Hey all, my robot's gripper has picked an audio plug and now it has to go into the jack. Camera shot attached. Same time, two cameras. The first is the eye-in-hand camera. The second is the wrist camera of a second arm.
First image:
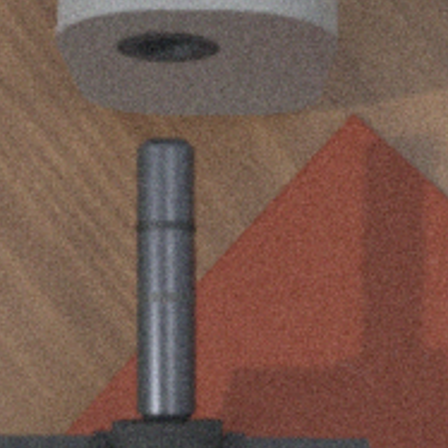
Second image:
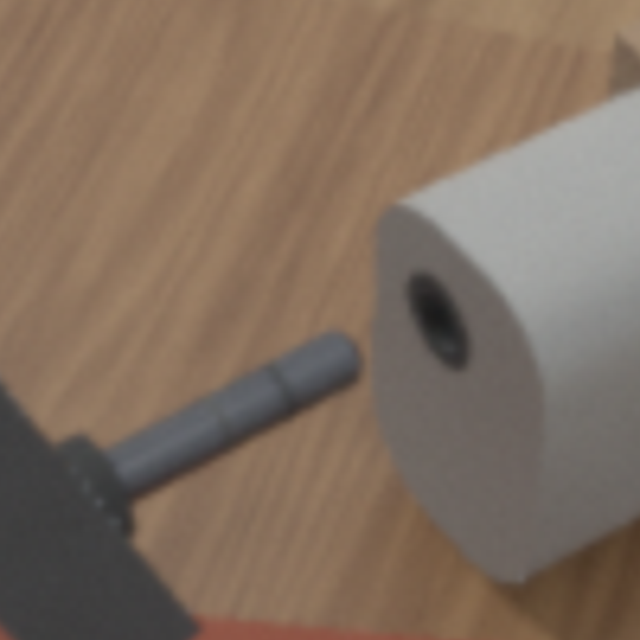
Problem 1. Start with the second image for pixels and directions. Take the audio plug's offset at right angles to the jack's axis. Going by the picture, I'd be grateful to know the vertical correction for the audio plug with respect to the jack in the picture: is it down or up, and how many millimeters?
Down, 1.1 mm
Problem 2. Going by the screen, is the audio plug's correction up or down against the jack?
The correction is down on the screen.
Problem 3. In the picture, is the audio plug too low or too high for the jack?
It's too high in the picture.
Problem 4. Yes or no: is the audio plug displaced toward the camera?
Yes
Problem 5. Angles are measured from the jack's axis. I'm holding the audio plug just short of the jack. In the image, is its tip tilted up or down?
Up
